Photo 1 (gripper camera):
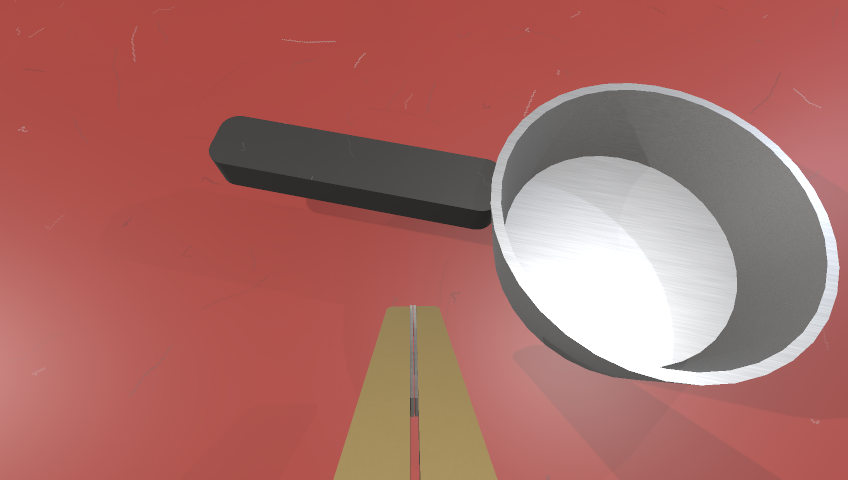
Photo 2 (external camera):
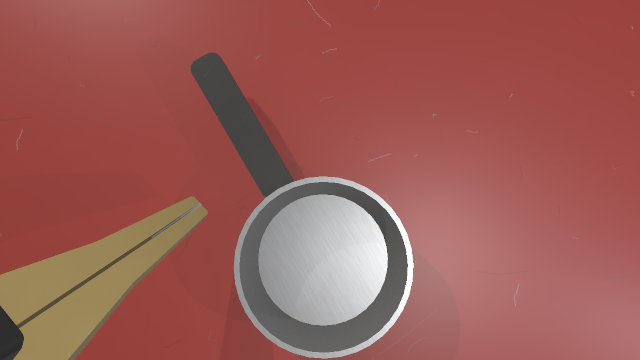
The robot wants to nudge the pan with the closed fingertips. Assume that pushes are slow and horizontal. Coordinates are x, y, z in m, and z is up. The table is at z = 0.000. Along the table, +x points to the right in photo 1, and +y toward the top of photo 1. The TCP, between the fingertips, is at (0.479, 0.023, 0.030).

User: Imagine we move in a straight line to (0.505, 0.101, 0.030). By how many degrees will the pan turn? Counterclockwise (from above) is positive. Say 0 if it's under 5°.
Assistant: -32
